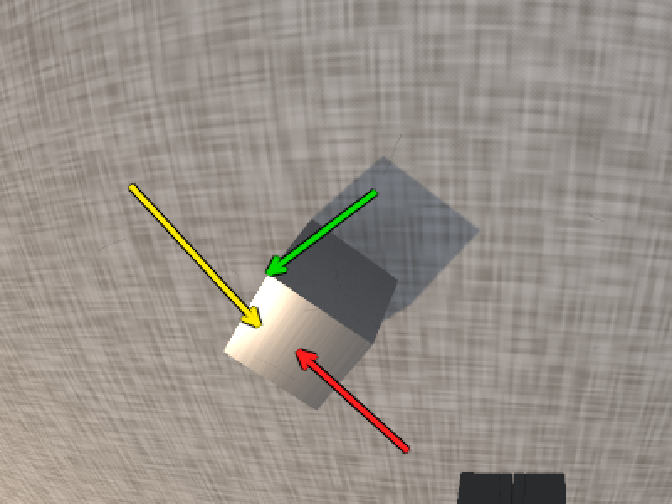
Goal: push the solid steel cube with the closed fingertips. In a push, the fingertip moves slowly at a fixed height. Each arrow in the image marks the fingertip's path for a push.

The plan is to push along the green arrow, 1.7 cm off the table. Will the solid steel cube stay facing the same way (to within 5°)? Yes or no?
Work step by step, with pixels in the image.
The push goes from [374, 192] to [269, 272].
In the image, it goes mostly left.
The center of mass is at [312, 314]. Projected to the push's height, it's at [308, 320].
The push's line passes above the center of mass.
Pushing left, above the center of mass, turns it counterclockwise.
Answer: No
